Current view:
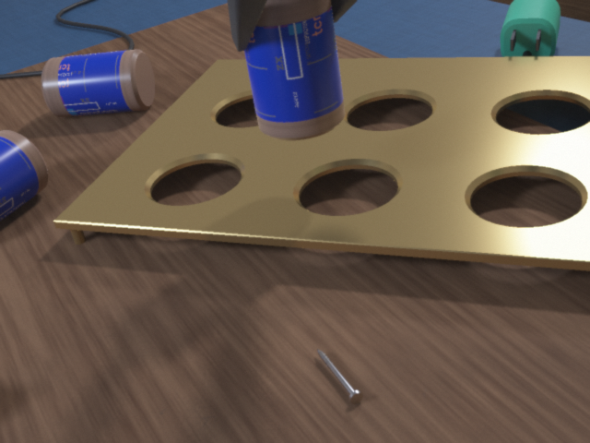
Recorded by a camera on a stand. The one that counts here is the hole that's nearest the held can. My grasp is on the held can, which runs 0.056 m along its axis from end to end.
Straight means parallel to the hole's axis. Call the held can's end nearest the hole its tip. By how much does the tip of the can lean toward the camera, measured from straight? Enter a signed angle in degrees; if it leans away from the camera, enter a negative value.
3°
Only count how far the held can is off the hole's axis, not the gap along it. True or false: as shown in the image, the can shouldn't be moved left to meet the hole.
True
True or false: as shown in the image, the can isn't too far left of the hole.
False
